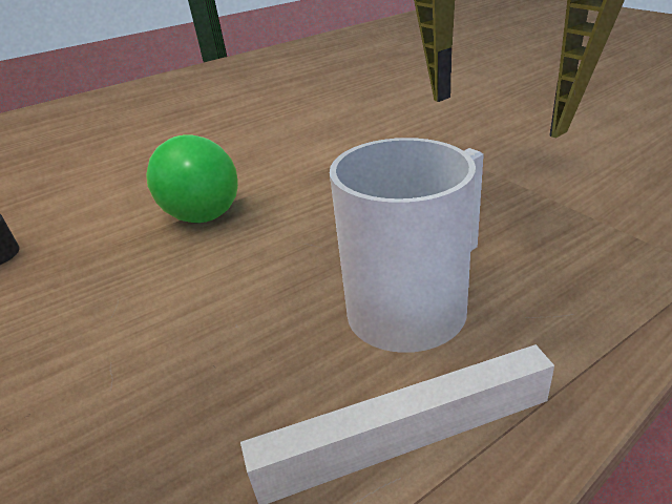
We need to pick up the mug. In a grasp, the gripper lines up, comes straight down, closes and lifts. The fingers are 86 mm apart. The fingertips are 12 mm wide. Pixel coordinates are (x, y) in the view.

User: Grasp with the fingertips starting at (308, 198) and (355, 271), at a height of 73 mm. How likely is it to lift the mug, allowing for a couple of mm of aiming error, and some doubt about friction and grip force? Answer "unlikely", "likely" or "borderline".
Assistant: unlikely
